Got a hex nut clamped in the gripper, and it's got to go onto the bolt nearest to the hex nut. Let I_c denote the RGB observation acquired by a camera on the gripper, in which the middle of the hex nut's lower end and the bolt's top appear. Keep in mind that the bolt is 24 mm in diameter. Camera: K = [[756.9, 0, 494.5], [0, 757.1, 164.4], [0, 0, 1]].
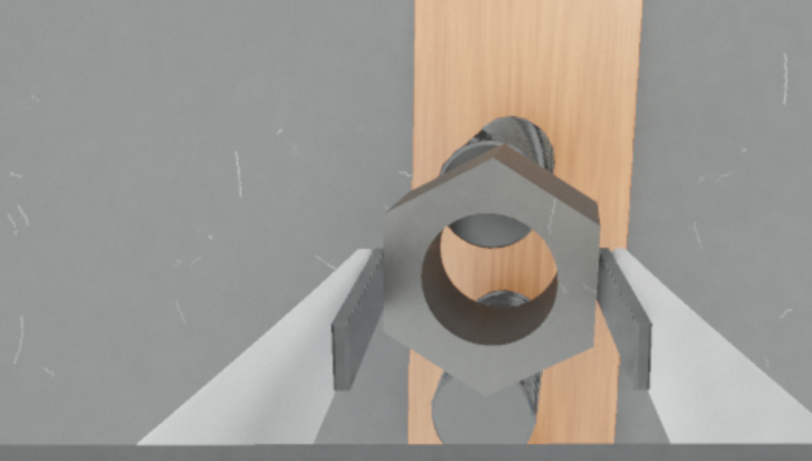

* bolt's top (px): [490, 196]
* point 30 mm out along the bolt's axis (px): [469, 231]

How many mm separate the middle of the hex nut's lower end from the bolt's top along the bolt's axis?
Can't tell exactly when looking along the axis: probably 0 to 9 mm. A look from the side would settle it.

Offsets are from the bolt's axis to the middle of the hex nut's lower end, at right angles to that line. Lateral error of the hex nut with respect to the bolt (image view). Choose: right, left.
Right

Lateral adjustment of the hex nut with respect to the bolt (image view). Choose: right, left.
Left
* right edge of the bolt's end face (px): [542, 197]
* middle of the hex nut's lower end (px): [500, 249]
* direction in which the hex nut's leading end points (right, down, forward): [0.11, -0.16, 0.98]

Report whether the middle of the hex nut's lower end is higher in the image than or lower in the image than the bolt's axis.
lower

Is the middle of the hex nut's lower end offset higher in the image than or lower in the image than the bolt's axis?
lower

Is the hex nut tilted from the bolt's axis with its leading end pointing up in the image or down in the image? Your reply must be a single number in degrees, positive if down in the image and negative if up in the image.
0.0
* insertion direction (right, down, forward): [0.11, -0.16, 0.98]
